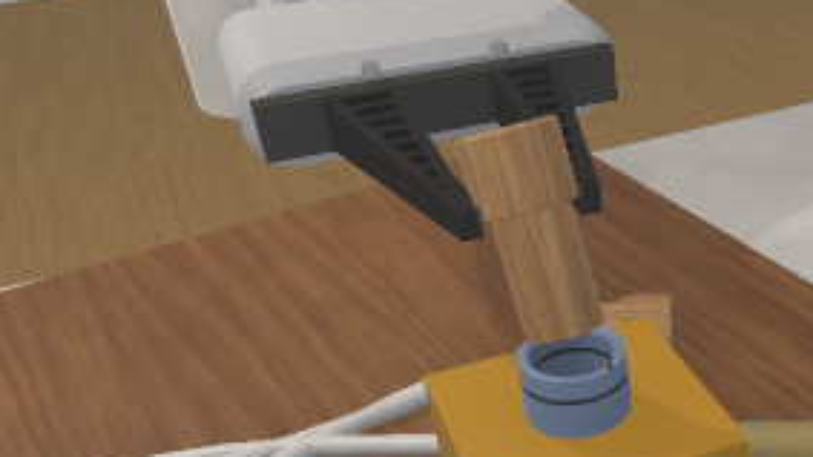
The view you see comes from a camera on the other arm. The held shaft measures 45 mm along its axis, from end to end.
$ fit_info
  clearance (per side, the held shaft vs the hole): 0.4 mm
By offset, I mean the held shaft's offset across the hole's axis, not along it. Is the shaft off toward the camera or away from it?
away

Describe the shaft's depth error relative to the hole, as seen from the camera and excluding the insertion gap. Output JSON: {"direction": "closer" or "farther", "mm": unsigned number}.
{"direction": "farther", "mm": 2.4}

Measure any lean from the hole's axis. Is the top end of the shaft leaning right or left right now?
Left

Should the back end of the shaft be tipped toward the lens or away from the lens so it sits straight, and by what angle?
Toward the lens, 19°

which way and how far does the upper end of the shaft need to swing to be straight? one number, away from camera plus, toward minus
-19°
